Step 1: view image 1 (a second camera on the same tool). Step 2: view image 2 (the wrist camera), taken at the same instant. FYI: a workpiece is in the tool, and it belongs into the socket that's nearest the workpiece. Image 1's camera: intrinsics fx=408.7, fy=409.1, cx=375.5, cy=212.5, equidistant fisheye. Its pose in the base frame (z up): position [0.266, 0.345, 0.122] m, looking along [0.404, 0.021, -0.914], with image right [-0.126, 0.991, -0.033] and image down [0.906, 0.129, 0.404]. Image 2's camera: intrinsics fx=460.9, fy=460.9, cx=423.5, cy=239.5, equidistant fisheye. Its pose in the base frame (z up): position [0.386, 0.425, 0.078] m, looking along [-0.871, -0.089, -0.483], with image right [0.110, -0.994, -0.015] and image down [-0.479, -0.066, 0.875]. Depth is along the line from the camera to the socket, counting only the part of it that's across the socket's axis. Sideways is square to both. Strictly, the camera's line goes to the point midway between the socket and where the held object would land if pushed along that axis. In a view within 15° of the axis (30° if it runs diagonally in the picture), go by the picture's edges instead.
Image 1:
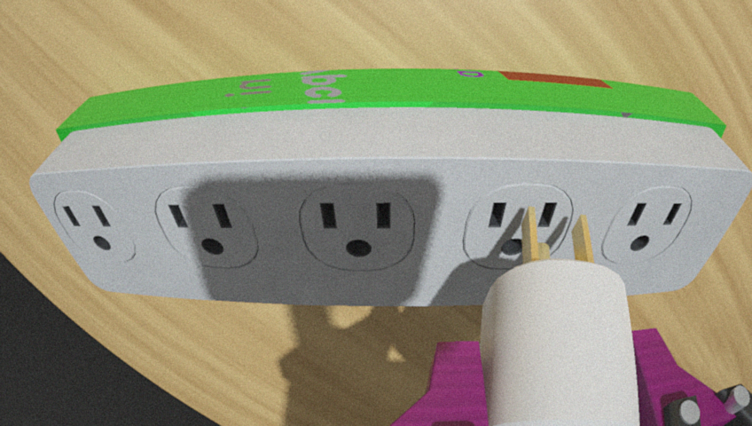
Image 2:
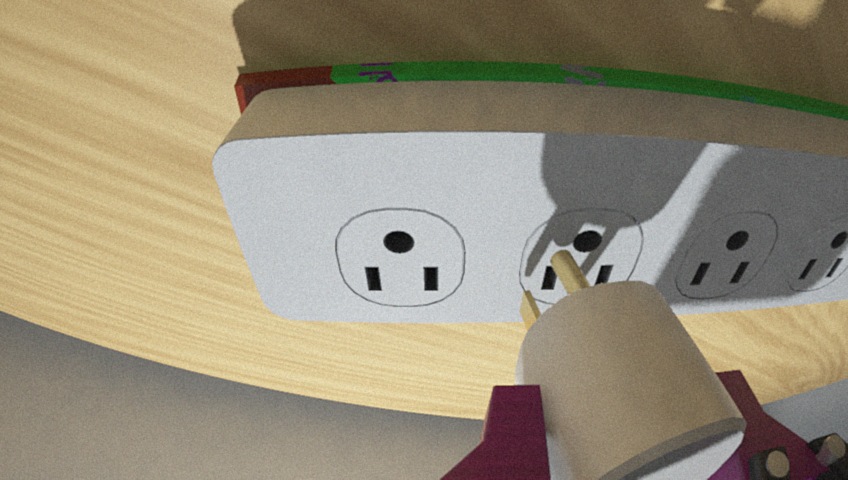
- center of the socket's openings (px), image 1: (518, 230)
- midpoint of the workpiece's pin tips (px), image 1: (546, 232)
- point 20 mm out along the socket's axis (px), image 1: (537, 297)
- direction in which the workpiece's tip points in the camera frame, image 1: [0.19, -0.74, 0.64]
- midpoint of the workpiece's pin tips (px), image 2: (555, 278)
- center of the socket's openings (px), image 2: (581, 261)
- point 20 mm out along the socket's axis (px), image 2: (602, 336)
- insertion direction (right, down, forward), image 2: [0.03, -0.67, 0.74]
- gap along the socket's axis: 3 mm
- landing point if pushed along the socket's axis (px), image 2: (552, 269)
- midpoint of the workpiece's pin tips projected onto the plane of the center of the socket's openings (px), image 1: (543, 223)
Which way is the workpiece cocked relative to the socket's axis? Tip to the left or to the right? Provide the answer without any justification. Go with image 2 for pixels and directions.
left
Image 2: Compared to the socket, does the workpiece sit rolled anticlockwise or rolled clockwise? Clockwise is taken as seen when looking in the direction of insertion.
clockwise
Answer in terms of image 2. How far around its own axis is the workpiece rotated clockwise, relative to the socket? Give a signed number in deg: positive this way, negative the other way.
2
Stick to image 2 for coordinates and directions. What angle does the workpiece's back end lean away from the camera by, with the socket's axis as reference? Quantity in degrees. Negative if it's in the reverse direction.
-2
